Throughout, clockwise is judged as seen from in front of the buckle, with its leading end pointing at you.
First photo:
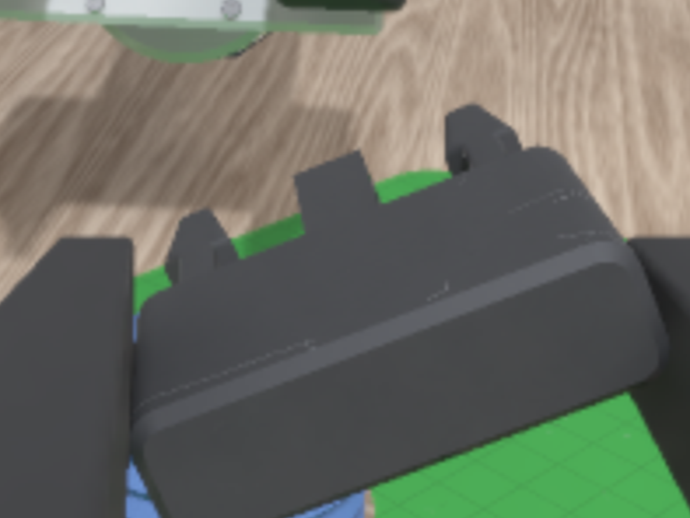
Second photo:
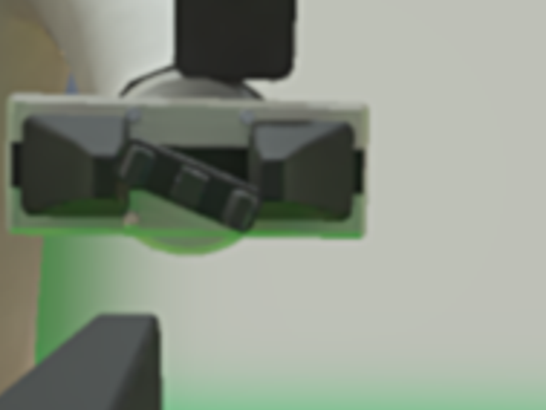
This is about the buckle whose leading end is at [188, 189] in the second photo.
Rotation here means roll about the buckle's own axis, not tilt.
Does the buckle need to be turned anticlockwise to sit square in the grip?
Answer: yes
